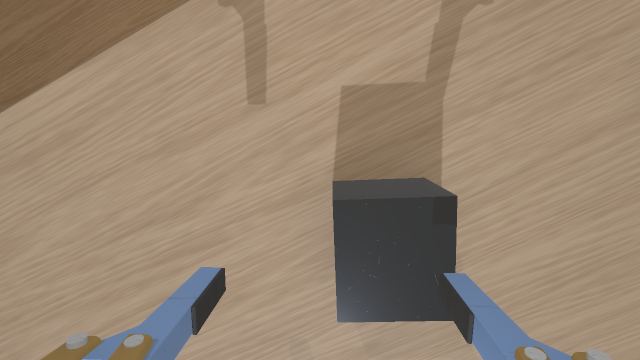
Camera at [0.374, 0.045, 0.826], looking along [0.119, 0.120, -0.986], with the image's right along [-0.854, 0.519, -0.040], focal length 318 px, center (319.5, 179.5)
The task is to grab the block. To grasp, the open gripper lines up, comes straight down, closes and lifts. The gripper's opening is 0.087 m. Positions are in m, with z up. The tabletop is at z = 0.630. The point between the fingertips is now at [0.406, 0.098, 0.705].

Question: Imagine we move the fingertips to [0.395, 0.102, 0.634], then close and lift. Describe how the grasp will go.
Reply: A finger hits the block on the way in.

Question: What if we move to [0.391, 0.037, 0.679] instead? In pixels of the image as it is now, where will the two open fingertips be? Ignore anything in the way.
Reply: [196, 130] and [385, 132]

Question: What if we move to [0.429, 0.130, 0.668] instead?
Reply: [247, 314] and [407, 318]

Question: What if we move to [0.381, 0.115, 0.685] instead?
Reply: [303, 262] and [491, 267]

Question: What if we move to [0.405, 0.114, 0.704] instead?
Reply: [250, 307] and [459, 313]
